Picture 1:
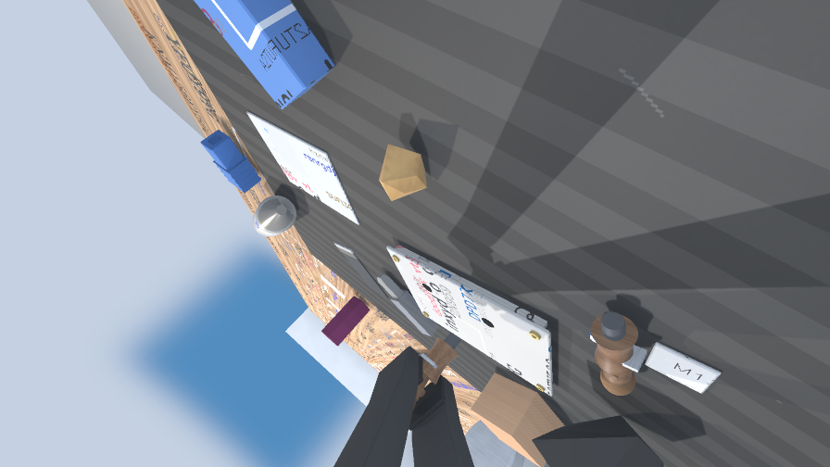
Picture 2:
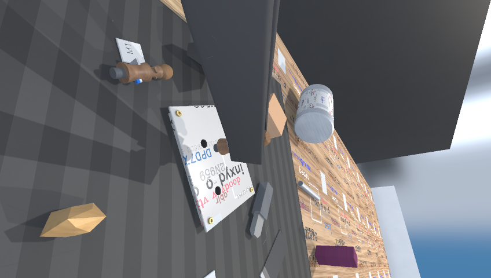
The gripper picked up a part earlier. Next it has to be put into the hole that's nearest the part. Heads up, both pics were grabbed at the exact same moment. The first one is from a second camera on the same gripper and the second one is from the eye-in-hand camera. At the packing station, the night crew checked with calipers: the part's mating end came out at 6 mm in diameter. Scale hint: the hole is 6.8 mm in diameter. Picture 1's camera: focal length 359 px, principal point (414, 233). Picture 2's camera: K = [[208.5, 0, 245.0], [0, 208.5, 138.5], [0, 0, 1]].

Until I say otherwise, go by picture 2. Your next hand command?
Swing the part's tail end 3° up in the image and 2° toward the camera, pivoting on its tip. Move the part 6 mm up in the image and 6 mm away from the camera. Then push it straight in.
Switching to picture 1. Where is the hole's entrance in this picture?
(487, 322)
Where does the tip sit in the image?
(455, 336)
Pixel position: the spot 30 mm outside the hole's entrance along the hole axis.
(449, 376)
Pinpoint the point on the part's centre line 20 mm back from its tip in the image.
(426, 372)
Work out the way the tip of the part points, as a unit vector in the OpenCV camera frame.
[0.66, -0.69, 0.31]
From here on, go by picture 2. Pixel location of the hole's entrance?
(204, 143)
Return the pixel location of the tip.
(215, 148)
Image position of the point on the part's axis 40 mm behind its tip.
(267, 137)
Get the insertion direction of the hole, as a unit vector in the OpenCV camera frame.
[-0.82, 0.24, 0.53]
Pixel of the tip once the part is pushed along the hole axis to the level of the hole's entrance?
(200, 152)
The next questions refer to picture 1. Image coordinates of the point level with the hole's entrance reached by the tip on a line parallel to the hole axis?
(475, 310)
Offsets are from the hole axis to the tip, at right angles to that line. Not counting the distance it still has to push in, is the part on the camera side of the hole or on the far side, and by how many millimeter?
On the camera side, 4 mm.
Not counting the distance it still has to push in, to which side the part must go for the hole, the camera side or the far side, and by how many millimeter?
To the far side, 4 mm.
